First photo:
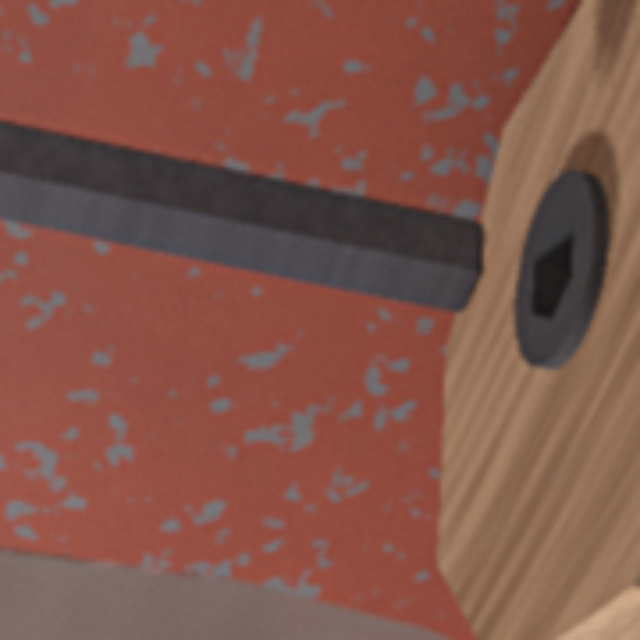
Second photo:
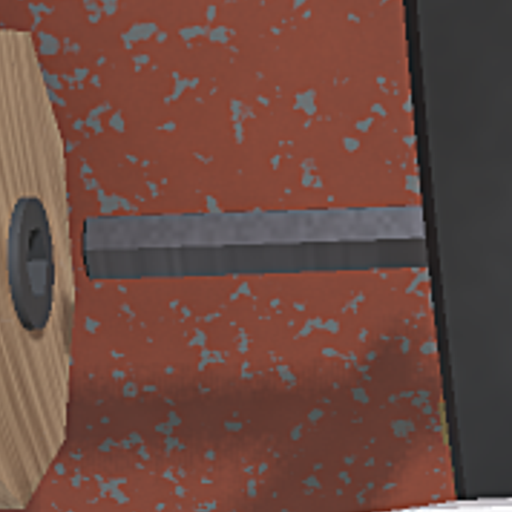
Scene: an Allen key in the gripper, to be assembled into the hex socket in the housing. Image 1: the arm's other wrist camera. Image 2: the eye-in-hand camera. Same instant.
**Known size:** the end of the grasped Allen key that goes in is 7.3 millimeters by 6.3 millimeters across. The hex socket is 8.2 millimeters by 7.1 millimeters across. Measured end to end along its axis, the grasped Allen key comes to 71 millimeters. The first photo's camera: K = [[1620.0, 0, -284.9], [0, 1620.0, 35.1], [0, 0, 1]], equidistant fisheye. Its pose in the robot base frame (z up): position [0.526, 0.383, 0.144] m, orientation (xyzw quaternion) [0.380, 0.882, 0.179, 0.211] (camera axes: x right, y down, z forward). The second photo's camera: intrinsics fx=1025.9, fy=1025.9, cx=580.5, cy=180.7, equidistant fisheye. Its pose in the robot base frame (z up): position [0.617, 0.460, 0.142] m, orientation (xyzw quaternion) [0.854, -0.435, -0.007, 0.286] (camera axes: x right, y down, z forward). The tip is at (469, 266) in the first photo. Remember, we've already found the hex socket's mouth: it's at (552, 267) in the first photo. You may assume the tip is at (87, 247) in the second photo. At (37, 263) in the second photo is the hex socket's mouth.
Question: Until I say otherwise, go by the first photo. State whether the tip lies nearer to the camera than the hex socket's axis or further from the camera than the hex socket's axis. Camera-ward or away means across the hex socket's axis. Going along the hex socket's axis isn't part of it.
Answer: Further
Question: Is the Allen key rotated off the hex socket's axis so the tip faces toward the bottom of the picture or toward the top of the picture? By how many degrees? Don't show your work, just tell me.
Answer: 0°
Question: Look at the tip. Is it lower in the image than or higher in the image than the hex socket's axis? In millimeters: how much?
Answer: Lower, 1 mm
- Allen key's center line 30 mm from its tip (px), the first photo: (55, 180)
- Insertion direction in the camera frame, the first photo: [0.97, 0.20, -0.16]
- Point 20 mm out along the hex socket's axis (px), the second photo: (220, 256)
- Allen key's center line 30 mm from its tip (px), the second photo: (371, 237)
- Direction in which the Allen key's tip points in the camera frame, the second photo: [-0.97, 0.03, -0.26]
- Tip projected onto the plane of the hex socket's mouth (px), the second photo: (35, 249)
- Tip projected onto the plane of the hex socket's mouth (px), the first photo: (544, 280)
